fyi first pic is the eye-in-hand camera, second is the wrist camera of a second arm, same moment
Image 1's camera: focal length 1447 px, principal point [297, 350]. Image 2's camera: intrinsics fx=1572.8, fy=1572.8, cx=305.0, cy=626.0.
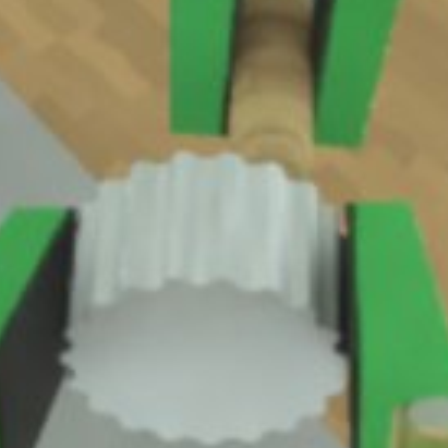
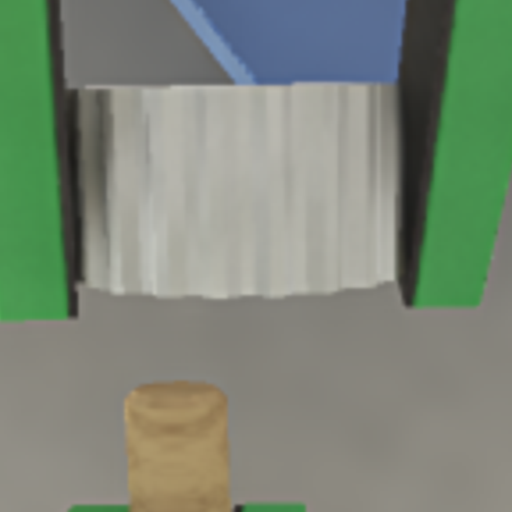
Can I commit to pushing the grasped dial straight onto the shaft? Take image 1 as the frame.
No. Move the grasped dial 5.7 mm right. Then slide it straight on.
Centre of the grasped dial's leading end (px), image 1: [211, 245]
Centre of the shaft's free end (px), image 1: [270, 178]
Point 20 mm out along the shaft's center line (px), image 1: [266, 334]
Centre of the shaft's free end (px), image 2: [175, 388]
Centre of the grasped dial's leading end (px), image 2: [240, 276]
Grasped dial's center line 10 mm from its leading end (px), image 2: [236, 148]
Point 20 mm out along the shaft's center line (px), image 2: [165, 139]
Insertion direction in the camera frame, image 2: [0.01, 0.94, 0.33]
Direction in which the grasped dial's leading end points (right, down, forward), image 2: [0.01, 0.94, 0.33]
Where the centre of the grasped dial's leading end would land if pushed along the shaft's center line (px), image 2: [243, 386]
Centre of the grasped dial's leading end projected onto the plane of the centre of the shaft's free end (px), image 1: [214, 176]
